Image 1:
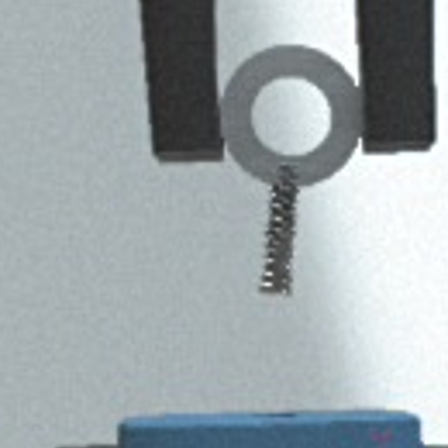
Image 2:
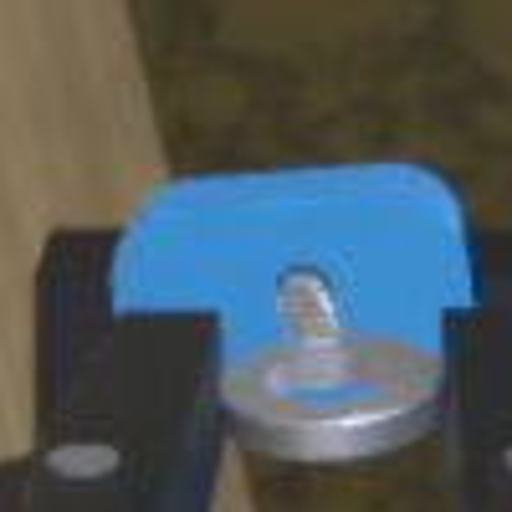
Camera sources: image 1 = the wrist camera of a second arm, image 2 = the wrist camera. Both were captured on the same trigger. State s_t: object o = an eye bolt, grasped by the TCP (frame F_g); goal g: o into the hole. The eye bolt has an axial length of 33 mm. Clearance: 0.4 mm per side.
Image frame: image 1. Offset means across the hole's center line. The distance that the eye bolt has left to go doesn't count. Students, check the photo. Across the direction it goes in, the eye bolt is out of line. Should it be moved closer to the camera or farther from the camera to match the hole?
Closer

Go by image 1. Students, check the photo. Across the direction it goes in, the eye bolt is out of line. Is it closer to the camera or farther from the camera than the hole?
Farther

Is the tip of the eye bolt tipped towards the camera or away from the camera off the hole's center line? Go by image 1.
Away

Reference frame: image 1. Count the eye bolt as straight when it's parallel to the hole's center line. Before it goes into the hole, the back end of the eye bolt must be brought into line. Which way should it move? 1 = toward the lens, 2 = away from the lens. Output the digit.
2

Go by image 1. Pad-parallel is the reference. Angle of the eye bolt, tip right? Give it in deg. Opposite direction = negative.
-8

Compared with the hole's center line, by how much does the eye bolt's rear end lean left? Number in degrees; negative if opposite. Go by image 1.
-8

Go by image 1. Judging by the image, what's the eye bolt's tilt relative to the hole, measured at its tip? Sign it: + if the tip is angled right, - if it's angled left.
-8°
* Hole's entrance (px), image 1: (276, 415)
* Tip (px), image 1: (275, 293)
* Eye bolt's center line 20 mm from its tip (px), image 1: (288, 143)
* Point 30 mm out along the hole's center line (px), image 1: (265, 181)
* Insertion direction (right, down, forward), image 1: [0.03, 0.98, -0.20]
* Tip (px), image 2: (301, 296)
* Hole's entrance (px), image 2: (303, 292)
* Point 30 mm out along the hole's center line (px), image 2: (290, 381)
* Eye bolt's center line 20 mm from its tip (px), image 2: (325, 375)
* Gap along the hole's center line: 15.4 mm
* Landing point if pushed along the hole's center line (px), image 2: (307, 257)
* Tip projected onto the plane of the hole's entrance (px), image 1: (281, 413)
